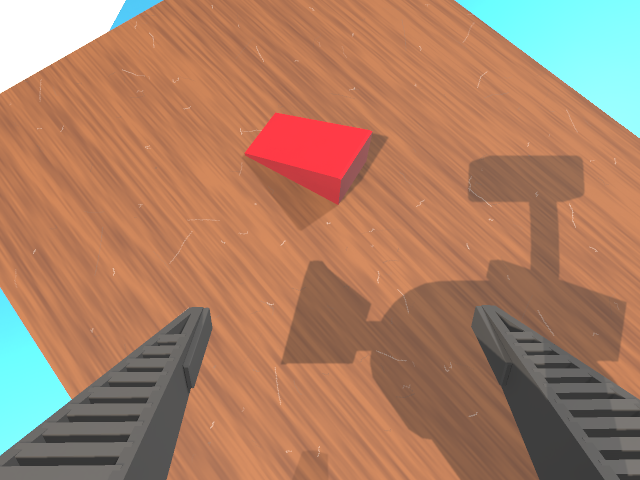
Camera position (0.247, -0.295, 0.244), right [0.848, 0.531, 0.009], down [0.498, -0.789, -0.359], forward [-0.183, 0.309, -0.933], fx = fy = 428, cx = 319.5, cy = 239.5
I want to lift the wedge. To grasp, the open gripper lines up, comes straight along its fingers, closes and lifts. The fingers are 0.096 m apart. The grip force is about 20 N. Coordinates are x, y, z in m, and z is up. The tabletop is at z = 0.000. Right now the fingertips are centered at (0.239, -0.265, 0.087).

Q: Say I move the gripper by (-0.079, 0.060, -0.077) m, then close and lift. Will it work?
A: No.

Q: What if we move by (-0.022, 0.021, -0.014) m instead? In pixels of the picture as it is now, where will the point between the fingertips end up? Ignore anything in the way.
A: (320, 253)

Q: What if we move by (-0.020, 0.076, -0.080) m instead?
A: (371, 219)

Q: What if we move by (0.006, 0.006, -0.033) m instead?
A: (356, 327)

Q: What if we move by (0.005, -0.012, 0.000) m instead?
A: (337, 352)

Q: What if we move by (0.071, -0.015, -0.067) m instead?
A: (446, 450)

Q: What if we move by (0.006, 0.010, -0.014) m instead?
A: (366, 310)

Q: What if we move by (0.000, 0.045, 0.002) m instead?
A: (401, 218)

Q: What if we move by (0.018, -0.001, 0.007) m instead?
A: (386, 344)
